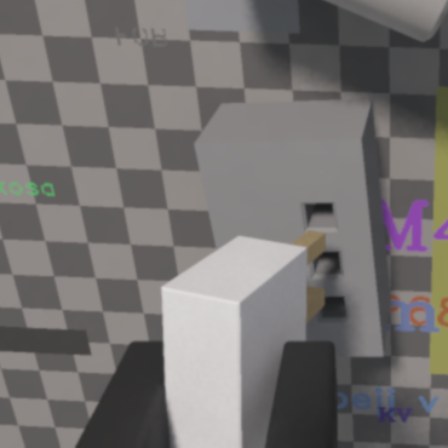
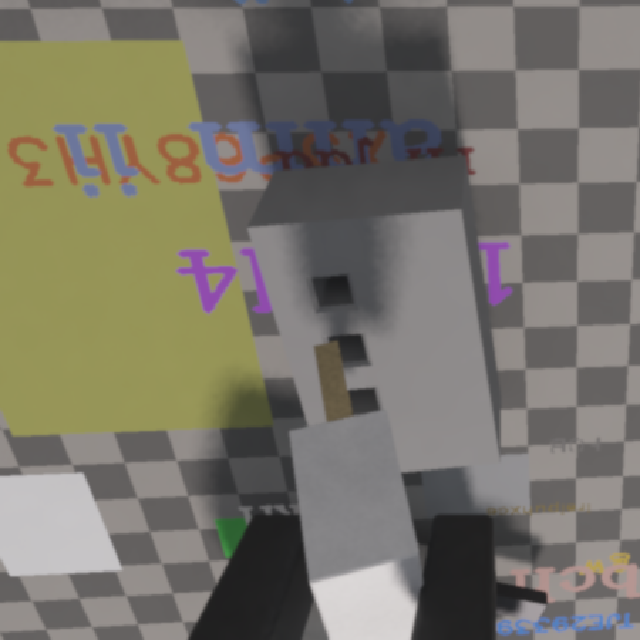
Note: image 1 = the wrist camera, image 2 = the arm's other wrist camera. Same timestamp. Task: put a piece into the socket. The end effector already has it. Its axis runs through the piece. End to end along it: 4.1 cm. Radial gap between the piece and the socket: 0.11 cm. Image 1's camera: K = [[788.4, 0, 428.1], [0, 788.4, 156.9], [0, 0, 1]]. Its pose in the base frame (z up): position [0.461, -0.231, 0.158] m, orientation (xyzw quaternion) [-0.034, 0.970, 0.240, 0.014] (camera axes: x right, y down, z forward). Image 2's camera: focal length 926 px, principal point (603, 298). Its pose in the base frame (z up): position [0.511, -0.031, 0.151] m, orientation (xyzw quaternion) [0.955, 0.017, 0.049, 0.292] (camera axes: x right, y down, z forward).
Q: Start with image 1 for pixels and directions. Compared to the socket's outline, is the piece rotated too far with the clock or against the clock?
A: with

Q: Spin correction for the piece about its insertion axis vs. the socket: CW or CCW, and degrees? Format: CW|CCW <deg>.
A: CCW 4.1

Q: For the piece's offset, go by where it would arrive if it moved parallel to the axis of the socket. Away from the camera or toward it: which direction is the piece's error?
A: Toward the camera.

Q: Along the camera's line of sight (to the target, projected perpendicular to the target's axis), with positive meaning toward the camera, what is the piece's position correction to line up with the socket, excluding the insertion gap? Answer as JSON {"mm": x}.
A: {"mm": -0.8}

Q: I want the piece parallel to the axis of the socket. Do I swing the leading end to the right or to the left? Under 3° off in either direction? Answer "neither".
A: Left

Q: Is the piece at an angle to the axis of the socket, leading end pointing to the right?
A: Yes

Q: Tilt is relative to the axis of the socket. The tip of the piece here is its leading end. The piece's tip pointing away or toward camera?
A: away

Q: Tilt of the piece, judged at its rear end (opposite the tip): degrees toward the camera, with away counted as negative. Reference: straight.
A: 8.4°

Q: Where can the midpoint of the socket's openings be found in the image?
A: (326, 265)

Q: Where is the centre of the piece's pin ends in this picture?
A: (316, 295)

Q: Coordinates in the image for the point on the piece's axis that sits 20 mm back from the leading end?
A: (268, 341)

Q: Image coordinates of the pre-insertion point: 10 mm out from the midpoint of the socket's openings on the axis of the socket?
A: (318, 293)

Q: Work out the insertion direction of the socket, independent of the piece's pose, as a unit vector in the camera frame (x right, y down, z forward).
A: [0.04, -0.46, 0.88]

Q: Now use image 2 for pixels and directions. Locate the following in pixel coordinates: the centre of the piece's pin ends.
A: (338, 398)

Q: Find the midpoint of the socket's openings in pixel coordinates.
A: (347, 350)

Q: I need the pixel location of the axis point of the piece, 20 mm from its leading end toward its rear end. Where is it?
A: (357, 501)

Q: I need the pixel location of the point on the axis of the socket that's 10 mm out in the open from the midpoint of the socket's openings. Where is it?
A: (338, 387)

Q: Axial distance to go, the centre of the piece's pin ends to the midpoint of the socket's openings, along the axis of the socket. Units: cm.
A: 1.18 cm

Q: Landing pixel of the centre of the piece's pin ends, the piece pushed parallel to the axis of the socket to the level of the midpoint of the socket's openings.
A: (348, 355)

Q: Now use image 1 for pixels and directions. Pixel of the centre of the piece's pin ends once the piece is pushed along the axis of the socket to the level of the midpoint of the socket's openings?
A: (325, 261)

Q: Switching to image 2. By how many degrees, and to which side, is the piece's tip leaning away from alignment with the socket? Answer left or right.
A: 17.6 degrees, left

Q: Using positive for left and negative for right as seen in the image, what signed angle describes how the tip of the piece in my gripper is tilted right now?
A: 17.6°
